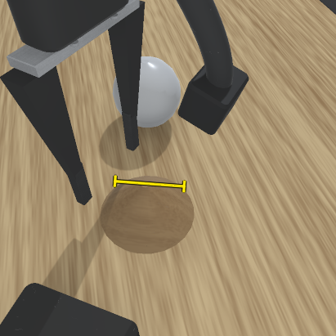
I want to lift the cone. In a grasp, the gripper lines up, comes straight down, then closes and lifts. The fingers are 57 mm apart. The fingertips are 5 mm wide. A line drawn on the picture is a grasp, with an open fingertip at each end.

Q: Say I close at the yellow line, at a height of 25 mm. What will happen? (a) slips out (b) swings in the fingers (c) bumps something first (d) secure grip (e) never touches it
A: a
